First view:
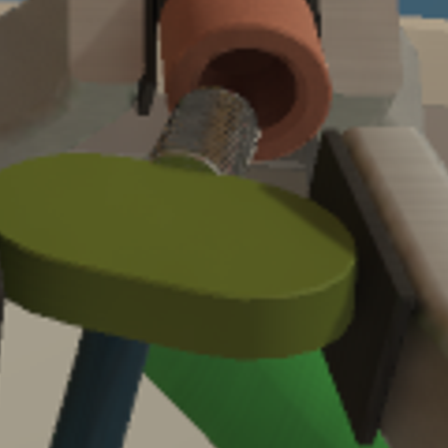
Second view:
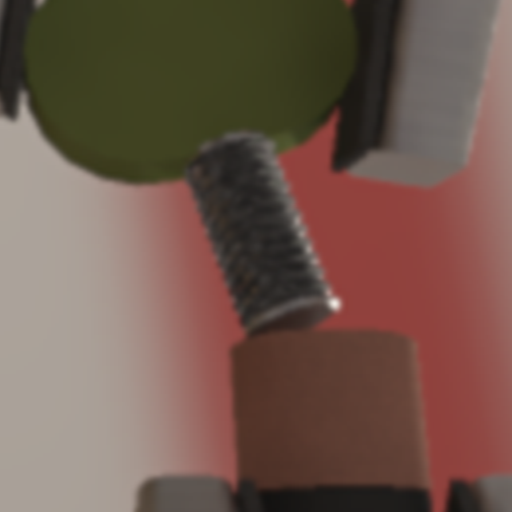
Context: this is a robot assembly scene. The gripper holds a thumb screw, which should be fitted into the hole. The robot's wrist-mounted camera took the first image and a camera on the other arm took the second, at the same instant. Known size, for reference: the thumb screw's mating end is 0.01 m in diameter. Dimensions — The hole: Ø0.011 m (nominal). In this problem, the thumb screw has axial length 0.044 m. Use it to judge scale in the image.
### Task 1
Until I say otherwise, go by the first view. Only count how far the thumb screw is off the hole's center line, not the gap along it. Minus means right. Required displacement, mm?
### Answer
-4.1 mm
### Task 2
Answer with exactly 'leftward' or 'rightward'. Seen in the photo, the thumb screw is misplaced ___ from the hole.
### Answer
leftward
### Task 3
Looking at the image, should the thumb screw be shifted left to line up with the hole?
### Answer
No
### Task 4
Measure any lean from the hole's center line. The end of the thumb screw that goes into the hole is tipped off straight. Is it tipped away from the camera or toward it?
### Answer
away
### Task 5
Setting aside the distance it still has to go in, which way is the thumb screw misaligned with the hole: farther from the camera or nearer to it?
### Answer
Farther
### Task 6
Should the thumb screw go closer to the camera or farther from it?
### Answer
Closer
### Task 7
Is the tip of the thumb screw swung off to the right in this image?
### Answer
Yes.
